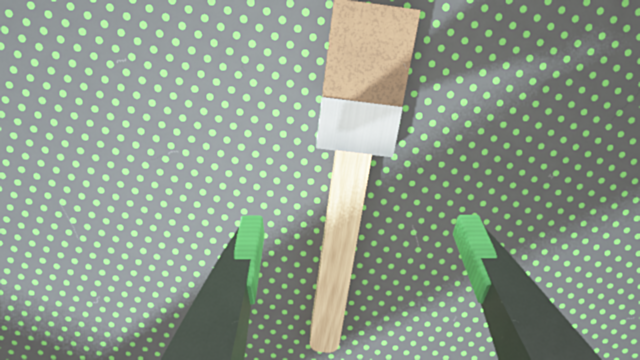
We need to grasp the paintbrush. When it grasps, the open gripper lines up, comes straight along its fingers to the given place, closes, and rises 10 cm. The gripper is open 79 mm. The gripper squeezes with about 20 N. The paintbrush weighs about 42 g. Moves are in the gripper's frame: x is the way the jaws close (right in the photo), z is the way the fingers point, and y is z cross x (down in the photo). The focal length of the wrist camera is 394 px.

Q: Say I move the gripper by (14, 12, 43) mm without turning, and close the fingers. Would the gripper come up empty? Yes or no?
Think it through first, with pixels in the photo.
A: Open fingertips: (302, 181) and (454, 181)
Their height above the table: 17 mm
Way in: clear.
Between the pads: nothing. They close 4 mm short of it.
Answer: Yes

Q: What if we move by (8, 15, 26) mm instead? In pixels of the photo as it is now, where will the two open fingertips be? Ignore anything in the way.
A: (289, 208) and (450, 207)

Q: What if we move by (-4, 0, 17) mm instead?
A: (259, 197) and (436, 197)

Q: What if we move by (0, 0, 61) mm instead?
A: (275, 143) and (423, 142)

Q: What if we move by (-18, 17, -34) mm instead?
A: (209, 322) and (421, 321)

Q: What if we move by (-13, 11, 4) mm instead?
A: (236, 237) and (417, 236)

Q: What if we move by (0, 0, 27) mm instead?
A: (269, 184) and (439, 184)

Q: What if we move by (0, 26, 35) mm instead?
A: (275, 212) and (425, 211)
